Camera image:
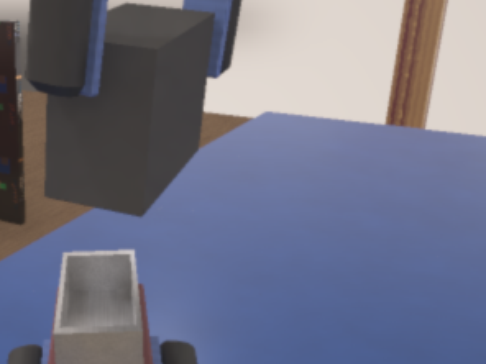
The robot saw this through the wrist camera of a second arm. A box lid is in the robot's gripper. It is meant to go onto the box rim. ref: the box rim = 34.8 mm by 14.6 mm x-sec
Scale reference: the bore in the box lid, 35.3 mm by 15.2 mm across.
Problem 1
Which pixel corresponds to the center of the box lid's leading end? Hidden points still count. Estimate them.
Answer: (128,172)
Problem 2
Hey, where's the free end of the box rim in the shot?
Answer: (98,287)
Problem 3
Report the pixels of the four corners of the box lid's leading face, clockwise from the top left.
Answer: (44,197), (117,137), (198,151), (142,218)
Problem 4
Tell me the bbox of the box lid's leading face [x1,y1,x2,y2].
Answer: [44, 137, 198, 218]
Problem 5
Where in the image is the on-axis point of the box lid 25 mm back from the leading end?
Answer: (137,47)
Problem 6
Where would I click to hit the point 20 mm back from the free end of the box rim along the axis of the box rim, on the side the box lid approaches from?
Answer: (93,183)
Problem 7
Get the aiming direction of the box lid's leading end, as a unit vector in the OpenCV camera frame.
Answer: [-0.04, 0.89, 0.46]
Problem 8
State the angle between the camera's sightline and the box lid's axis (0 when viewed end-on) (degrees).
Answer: 69°
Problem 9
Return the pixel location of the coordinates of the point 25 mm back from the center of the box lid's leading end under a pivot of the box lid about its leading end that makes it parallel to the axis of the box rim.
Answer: (124,45)
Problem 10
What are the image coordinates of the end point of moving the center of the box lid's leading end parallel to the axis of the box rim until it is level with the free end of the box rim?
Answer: (130,243)
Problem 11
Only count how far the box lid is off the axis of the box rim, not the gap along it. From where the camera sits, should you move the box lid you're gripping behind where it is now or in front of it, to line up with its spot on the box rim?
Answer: In front
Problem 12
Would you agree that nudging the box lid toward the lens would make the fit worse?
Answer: No
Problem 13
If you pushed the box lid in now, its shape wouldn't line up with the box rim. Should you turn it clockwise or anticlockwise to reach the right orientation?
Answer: Turn it anticlockwise.
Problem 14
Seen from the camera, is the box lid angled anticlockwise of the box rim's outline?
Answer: No
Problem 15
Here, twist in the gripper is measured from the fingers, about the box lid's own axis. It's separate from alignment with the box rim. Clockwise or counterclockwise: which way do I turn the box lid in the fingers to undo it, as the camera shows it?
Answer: clockwise
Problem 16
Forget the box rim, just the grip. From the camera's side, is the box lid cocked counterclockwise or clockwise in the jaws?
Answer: counterclockwise
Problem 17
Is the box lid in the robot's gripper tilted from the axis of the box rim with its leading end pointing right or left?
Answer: left
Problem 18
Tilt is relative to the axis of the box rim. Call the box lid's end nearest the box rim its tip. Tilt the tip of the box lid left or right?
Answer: Right
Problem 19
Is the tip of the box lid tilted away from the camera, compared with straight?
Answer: Yes
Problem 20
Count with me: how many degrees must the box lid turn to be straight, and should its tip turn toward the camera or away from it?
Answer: 5 degrees, toward the camera.
